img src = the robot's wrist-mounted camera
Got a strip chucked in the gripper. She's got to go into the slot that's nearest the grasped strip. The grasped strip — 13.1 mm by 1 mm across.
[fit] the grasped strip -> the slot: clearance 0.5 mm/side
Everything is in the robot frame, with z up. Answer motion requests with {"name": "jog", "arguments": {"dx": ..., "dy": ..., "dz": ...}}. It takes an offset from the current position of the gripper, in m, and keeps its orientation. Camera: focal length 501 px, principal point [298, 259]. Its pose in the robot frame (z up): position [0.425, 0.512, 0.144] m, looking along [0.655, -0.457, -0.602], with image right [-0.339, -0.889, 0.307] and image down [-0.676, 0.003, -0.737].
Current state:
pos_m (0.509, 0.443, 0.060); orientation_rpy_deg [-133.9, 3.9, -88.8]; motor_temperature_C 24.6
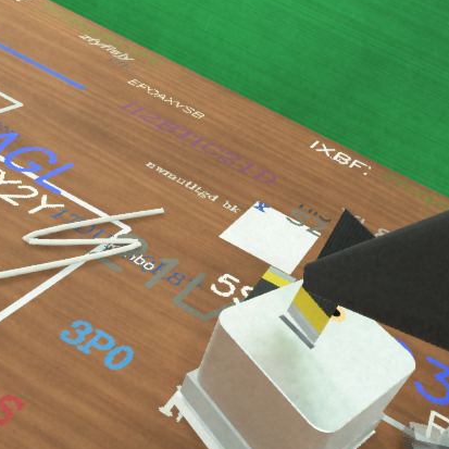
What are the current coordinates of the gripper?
(0.509, 0.443, 0.060)

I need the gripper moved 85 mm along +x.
{"name": "jog", "arguments": {"dx": 0.085, "dy": 0.000, "dz": 0.000}}

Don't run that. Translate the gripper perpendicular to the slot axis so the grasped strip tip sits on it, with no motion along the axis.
{"name": "jog", "arguments": {"dx": 0.002, "dy": -0.001, "dz": 0.000}}
